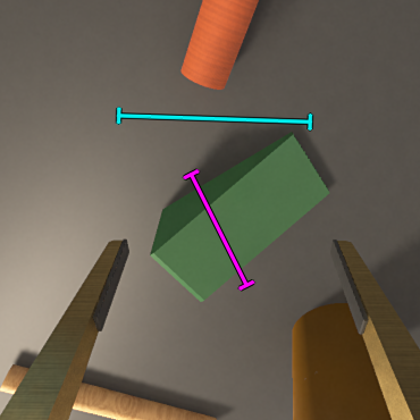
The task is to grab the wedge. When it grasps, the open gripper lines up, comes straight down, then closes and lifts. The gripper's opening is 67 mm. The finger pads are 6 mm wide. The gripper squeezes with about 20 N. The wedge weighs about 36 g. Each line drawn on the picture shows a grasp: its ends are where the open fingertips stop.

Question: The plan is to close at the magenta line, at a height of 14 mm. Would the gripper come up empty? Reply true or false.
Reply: false
